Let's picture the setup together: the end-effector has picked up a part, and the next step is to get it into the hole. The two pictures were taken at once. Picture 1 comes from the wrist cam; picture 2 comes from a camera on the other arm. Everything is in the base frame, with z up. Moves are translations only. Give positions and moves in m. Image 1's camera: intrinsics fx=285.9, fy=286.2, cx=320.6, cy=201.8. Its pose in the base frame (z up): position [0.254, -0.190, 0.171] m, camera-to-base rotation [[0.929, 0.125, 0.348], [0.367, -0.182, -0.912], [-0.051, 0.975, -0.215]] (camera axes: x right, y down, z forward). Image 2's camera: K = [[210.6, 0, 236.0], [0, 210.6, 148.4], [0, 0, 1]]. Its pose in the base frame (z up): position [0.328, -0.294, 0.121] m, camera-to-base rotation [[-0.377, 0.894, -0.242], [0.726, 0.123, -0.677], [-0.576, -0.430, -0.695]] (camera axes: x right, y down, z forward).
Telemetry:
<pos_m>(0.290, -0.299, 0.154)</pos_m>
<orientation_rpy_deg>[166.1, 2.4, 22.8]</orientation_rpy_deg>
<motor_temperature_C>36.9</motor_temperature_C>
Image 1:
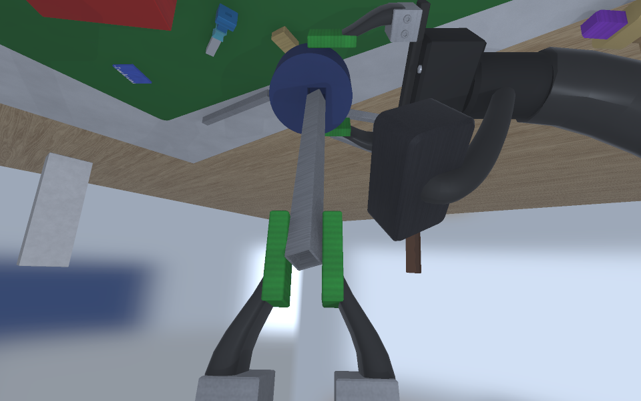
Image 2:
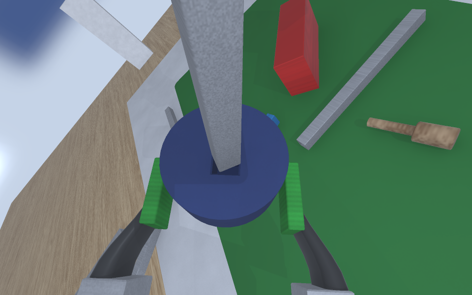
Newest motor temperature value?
36.9 C
